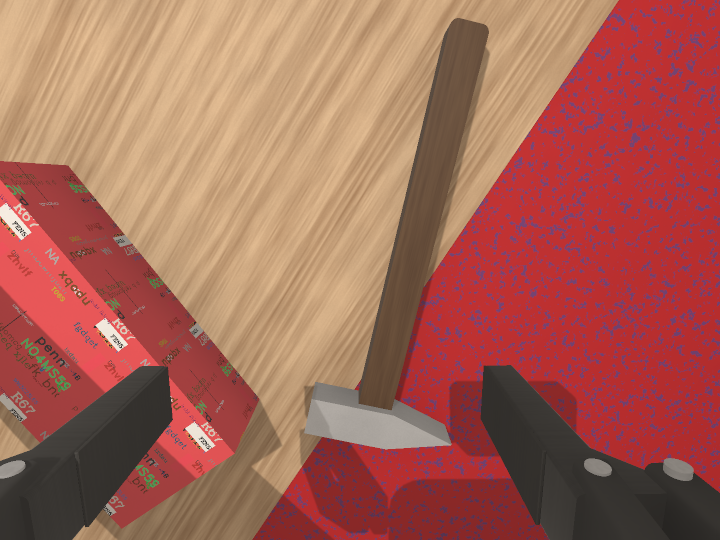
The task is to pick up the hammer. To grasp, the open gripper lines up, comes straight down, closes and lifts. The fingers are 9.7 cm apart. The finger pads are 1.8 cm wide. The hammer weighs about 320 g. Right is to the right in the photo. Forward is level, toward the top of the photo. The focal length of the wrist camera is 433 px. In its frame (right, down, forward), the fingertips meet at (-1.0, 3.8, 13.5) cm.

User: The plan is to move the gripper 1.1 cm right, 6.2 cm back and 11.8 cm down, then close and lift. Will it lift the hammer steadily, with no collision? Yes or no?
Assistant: Yes

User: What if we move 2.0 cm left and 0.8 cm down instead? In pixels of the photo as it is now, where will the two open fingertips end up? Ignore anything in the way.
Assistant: (120, 381) and (414, 380)

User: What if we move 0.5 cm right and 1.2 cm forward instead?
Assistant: (182, 358) and (499, 357)
